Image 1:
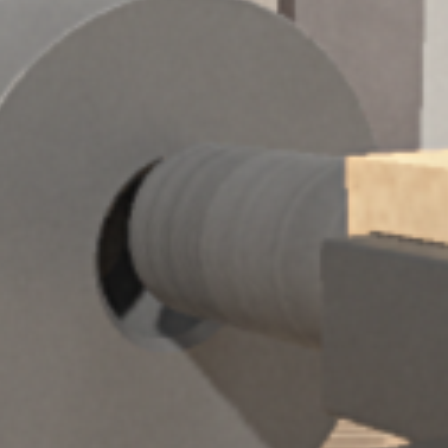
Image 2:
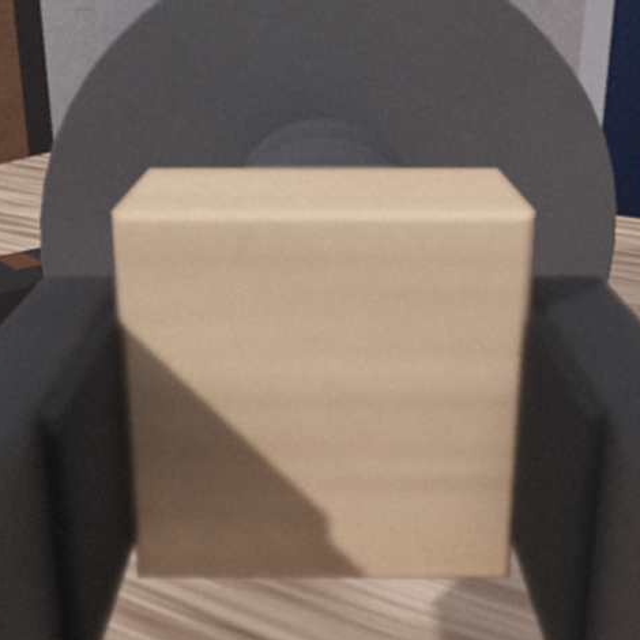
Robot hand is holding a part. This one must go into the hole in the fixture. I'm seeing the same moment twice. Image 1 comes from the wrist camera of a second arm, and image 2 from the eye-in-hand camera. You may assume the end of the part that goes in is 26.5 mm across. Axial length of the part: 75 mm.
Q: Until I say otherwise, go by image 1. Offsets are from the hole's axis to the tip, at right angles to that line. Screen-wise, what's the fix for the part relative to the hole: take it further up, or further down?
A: Take it further down on the screen.

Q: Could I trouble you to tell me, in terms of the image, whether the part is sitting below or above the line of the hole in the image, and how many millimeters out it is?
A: Above, 5 mm

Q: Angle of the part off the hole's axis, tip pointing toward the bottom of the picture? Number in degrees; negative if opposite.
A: +1

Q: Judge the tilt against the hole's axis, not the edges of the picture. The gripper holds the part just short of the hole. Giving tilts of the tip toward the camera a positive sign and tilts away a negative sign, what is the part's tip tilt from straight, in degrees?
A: -5°

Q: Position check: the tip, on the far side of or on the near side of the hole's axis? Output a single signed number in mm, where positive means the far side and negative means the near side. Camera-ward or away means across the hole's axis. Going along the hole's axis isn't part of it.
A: -2
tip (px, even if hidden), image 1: (198, 227)
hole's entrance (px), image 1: (177, 253)
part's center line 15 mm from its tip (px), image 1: (254, 238)
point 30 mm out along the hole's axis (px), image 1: (304, 286)
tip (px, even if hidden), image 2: (323, 207)
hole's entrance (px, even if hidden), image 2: (322, 230)
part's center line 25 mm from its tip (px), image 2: (323, 250)
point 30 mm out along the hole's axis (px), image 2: (339, 294)
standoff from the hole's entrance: 6 mm
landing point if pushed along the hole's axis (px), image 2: (320, 198)
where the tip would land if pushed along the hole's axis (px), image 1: (176, 222)

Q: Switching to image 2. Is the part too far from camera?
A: No

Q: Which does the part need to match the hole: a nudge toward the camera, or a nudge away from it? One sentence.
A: It needs a nudge away from the camera.
